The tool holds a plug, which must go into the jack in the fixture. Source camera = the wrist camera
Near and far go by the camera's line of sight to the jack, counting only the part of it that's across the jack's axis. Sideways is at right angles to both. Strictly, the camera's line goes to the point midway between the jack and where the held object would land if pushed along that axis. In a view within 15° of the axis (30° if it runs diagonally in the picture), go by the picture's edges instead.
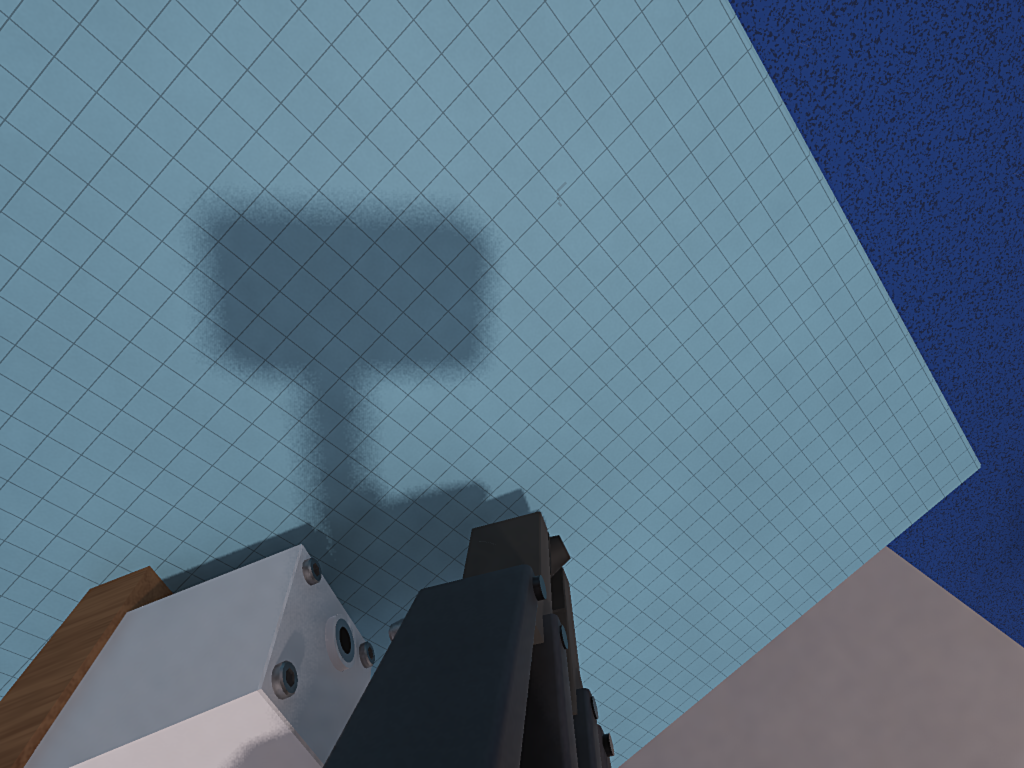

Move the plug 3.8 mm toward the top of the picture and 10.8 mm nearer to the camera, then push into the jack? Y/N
No. Tilt the plug's back end 5 deg toward the bottom of the picture and 4 deg further from the camera, pivoting on its tip. Then make that move, and slide it straight in.
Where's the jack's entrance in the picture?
(345, 640)
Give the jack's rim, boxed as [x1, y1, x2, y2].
[339, 626, 350, 653]
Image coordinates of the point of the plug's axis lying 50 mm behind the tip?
(550, 554)
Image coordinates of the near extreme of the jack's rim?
(339, 642)
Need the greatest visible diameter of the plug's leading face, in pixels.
17 px
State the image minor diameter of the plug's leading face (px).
6 px
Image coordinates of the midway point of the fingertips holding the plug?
(521, 557)
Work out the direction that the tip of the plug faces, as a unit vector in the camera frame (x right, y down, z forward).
[-0.89, 0.45, -0.03]
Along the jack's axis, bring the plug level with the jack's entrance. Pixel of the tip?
(363, 648)
